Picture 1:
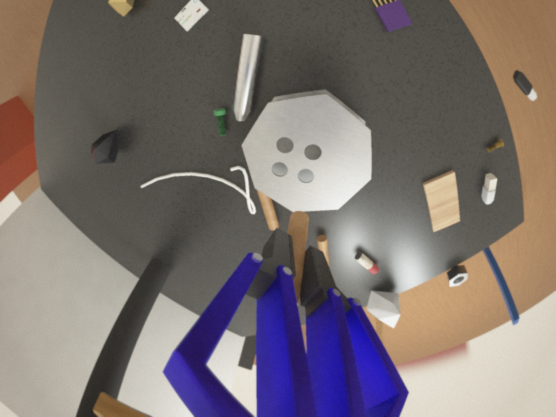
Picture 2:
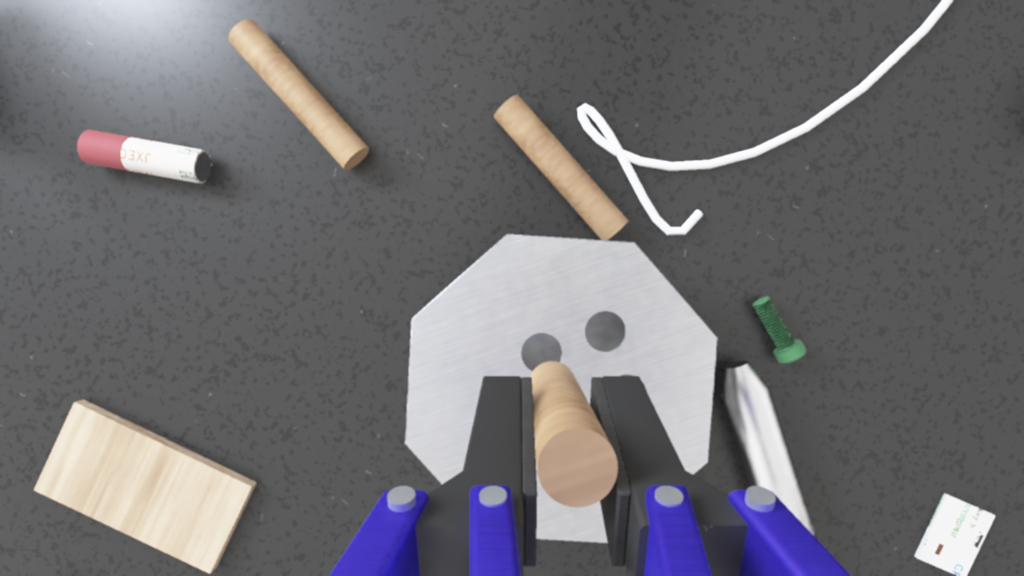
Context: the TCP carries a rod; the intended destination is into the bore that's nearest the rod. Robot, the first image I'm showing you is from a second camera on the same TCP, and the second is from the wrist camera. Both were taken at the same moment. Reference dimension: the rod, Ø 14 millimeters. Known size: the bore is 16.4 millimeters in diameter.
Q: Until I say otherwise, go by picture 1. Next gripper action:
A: It's lined up and straight, so slide it straight in.
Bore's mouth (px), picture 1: [305, 176]
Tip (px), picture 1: [299, 217]
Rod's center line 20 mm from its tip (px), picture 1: [296, 236]
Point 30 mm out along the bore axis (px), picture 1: [303, 193]
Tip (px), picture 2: [552, 384]
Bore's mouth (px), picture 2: [541, 353]
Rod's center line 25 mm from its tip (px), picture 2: [558, 404]
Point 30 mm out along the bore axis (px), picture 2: [545, 366]
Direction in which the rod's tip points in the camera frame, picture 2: [0.00, -0.05, 1.00]
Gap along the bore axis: 6.38 cm
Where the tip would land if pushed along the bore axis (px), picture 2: [542, 353]
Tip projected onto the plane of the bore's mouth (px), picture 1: [305, 175]
